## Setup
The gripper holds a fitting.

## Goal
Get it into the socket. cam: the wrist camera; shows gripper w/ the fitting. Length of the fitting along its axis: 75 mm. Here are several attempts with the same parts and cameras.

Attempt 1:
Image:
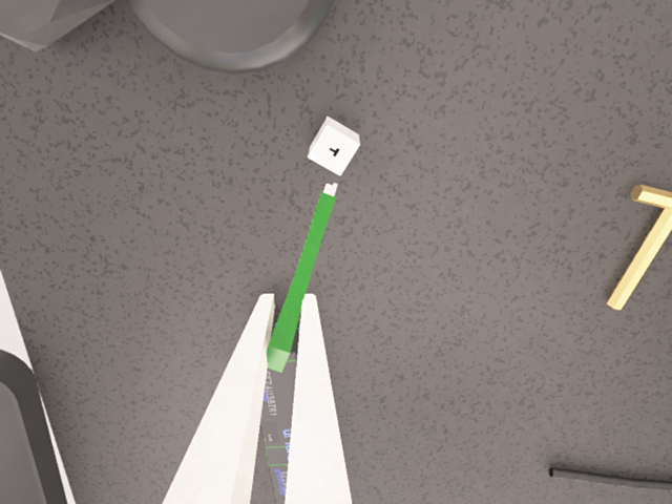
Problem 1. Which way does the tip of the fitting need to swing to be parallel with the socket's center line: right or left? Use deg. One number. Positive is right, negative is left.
-8

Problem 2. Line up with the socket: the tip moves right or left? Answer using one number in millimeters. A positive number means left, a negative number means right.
0

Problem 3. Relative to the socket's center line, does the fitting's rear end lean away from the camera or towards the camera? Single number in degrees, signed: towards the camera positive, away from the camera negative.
-9

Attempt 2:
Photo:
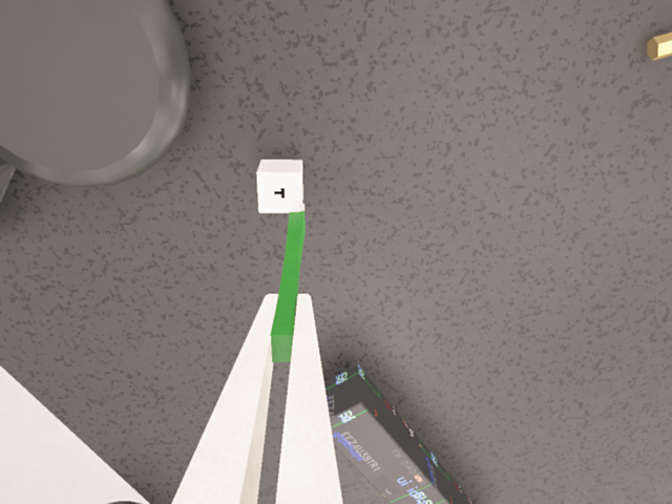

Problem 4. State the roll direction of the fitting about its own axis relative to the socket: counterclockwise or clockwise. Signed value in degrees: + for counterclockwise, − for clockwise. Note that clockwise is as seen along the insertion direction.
2

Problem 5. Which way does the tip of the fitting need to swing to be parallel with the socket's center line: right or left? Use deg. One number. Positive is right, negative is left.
0

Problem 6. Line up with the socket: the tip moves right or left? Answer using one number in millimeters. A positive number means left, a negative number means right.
7

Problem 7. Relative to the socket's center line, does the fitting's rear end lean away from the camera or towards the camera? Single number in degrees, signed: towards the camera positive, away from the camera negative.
0

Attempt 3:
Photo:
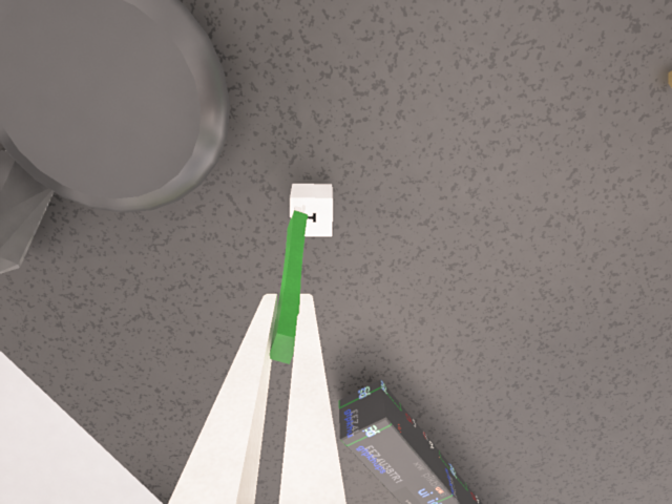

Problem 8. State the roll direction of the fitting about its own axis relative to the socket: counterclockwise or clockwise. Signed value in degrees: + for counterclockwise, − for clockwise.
-18

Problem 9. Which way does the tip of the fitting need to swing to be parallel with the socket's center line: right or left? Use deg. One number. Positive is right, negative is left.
0

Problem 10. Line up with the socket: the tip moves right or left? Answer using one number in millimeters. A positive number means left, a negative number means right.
-4

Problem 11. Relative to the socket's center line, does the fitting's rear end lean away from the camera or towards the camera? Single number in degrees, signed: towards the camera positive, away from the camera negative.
0
